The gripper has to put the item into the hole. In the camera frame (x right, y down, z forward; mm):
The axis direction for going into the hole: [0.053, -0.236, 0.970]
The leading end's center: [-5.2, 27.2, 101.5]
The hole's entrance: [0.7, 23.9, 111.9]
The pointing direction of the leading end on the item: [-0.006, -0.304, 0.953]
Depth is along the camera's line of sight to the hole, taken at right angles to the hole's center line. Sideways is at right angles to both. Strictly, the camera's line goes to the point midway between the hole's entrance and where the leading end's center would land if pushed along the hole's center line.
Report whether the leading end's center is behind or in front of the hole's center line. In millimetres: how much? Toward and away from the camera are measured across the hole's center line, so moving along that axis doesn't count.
Behind, 2 mm
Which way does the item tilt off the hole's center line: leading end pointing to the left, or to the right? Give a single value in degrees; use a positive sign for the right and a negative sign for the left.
-4
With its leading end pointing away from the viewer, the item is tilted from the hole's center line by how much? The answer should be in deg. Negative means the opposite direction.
-3
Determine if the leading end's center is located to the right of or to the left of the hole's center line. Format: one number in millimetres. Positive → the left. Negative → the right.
5
